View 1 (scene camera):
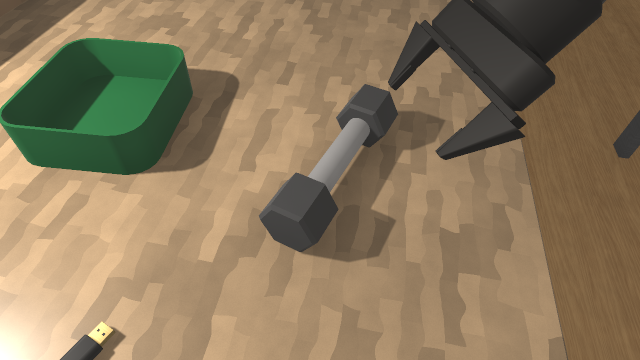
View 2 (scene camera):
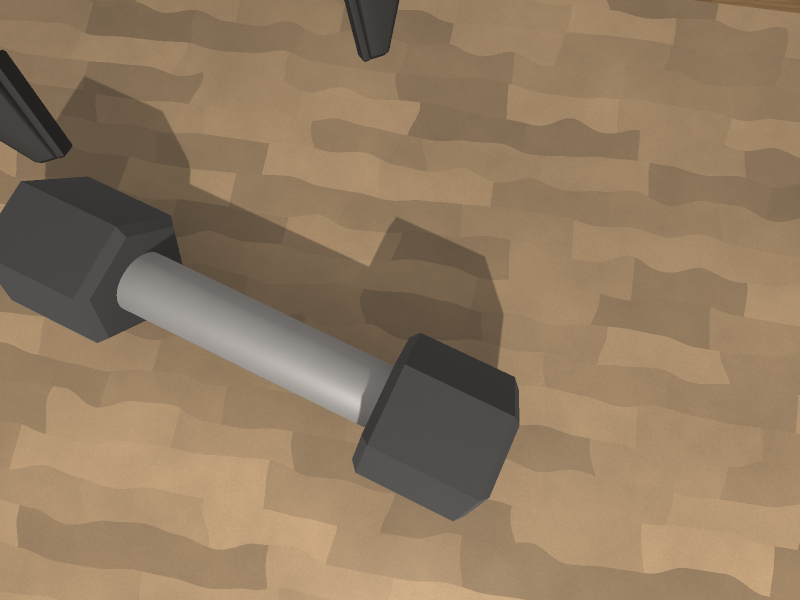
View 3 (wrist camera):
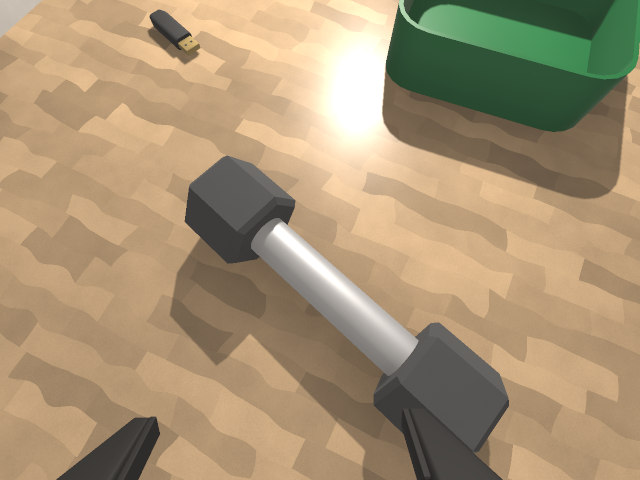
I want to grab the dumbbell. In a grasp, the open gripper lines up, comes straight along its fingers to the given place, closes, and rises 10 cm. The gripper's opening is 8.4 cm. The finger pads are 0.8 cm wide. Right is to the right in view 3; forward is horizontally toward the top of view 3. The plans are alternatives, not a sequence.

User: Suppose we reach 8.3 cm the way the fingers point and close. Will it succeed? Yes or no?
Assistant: No

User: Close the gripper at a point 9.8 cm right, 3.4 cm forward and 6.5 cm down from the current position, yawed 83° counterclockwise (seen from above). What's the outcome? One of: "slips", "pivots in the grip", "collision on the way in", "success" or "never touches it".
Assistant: slips

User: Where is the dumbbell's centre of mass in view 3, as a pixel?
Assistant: [330, 292]

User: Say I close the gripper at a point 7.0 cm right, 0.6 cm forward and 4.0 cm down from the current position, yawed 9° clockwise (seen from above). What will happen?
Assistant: It slips out of the fingers as they lift.

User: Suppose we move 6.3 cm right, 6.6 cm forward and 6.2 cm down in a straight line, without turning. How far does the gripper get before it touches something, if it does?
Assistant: About 4.9 cm

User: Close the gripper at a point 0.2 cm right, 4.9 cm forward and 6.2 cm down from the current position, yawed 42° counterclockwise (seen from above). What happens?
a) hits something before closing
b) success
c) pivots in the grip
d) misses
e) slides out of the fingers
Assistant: b

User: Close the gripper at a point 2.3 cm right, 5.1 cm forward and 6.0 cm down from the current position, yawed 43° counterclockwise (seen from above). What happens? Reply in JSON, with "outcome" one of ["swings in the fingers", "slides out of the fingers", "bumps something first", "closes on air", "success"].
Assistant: {"outcome": "success"}

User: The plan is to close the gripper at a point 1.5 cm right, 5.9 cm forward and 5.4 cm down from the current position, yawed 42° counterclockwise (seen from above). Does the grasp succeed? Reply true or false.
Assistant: true

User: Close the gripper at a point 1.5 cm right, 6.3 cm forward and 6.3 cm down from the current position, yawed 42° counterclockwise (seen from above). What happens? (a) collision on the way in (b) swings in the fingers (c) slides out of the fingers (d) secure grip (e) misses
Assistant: d
